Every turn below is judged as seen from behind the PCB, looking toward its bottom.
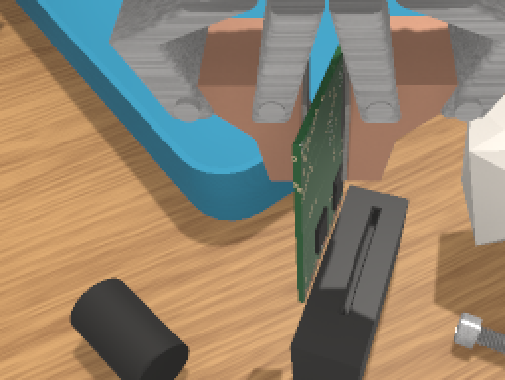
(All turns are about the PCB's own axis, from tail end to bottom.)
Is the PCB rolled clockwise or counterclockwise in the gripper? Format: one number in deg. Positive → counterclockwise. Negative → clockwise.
-17
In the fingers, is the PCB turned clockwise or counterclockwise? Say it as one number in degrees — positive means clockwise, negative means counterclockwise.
17
